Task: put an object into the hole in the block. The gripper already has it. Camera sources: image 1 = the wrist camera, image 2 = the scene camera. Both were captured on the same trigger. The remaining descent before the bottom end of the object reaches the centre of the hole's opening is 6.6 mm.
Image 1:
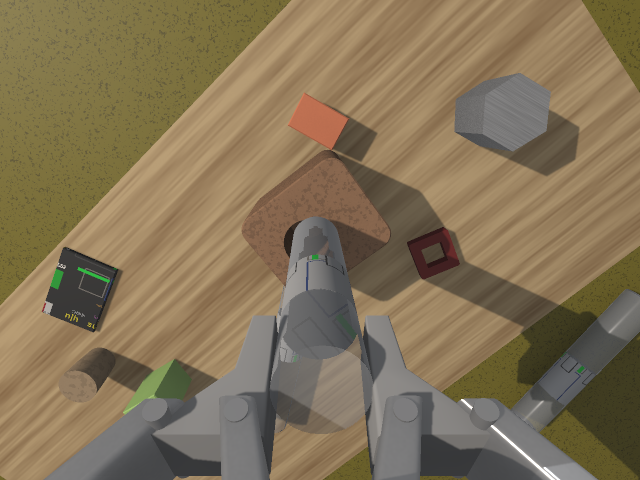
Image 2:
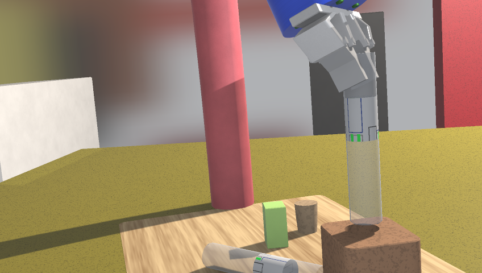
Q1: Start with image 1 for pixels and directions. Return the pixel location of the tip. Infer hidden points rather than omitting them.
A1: [315, 238]
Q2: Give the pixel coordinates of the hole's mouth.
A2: [307, 243]
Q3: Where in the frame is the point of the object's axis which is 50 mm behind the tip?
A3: [317, 277]
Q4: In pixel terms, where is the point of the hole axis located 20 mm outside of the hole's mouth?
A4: [307, 256]
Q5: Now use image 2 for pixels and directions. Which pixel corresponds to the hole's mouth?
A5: [361, 228]
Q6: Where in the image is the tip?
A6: [366, 221]
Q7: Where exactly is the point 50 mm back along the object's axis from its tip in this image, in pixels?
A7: [362, 148]
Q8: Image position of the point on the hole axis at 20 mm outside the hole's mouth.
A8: [360, 200]
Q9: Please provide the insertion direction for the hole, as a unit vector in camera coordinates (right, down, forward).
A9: [0.08, 0.99, 0.13]
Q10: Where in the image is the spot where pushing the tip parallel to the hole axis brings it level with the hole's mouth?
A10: [366, 230]
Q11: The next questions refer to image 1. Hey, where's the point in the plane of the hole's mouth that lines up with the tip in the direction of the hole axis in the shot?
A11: [315, 234]
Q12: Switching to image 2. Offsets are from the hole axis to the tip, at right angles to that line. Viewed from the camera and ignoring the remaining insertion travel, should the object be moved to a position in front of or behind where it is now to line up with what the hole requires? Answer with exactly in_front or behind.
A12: behind
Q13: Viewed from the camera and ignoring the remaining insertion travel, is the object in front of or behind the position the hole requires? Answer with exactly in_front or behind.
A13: in_front
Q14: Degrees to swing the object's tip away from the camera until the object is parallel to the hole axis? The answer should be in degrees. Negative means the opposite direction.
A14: 0
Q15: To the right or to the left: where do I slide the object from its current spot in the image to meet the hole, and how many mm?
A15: To the left, 3 mm
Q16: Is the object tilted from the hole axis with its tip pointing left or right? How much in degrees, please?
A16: 0°
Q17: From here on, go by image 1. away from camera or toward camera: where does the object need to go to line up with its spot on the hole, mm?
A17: away from camera, 4 mm
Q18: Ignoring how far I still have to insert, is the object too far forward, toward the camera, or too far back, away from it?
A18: It's too far forward.
